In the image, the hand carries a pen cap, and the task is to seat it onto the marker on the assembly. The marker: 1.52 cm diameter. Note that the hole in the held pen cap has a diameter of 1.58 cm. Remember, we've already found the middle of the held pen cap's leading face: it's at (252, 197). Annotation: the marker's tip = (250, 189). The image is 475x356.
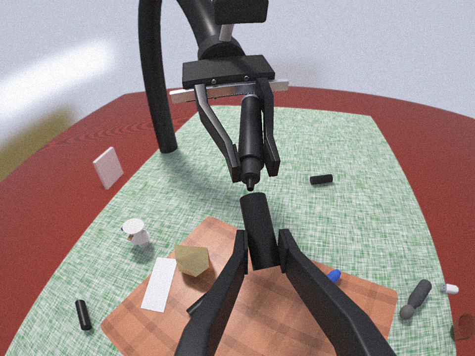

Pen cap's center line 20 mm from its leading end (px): (258, 226)
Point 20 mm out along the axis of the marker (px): (249, 214)
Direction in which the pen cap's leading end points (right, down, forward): [-0.18, -0.90, 0.40]
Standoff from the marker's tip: 6.0 mm
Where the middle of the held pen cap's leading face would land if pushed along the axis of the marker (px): (252, 190)
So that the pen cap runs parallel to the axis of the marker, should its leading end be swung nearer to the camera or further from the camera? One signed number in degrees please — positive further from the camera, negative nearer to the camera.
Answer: +18
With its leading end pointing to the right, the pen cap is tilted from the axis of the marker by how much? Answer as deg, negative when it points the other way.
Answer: -12
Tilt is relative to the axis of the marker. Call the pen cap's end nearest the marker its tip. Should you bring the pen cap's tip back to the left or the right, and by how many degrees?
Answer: The right, 12°
